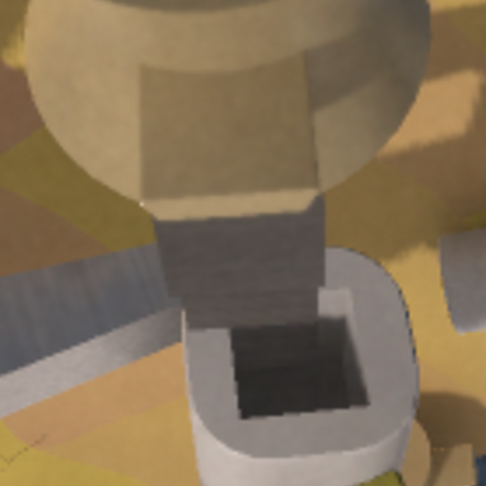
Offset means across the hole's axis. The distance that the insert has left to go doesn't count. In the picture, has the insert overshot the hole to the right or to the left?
It has overshot to the left.
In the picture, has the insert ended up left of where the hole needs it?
Yes
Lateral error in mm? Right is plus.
-5 mm
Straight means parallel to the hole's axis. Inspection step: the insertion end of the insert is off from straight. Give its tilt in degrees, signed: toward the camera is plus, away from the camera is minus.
2°
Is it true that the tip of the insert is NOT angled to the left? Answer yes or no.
yes
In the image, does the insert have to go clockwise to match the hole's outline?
No.
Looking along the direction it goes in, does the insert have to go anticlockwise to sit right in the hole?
Yes
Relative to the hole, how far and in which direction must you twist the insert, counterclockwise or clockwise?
Twist it 3° counterclockwise.
